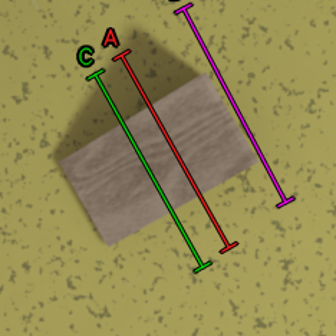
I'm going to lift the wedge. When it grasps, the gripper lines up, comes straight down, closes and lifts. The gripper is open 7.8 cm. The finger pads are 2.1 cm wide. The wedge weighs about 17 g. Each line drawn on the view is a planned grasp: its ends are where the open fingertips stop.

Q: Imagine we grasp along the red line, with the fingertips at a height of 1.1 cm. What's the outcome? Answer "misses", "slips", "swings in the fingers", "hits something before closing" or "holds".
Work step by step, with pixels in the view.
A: Open fingertips: [121, 55] and [228, 247]
Way in: clear.
The fingers overlap it by 0.8 cm from their tips.
Width at the pads: 3.5 cm
Once gripped, the pads press on it head-on.
Weight: about 17 g
Center of mass: [175, 150], 0.0 cm horizontally from the middle of where it's gripped
The pads can hold that.
Answer: holds
